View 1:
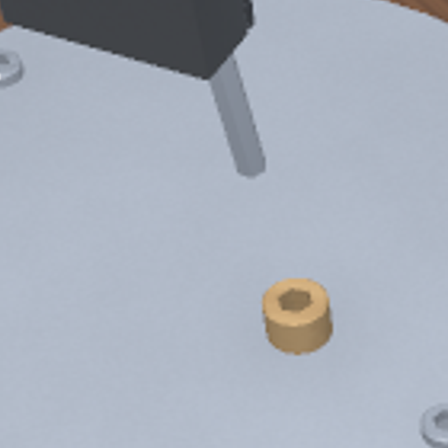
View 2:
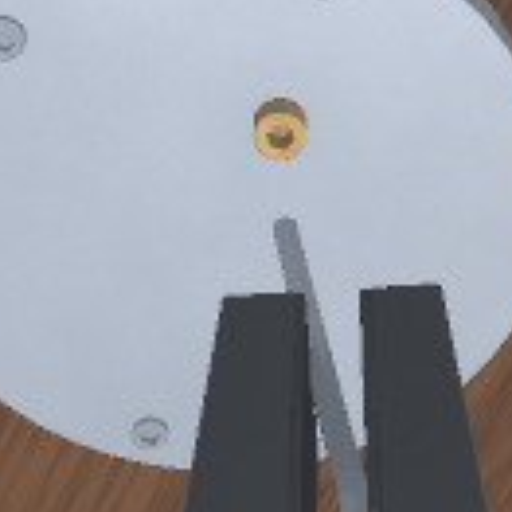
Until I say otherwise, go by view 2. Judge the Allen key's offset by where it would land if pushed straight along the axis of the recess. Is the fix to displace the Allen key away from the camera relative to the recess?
No
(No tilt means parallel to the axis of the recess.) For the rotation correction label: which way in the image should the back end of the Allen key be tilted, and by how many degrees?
Left, 8°
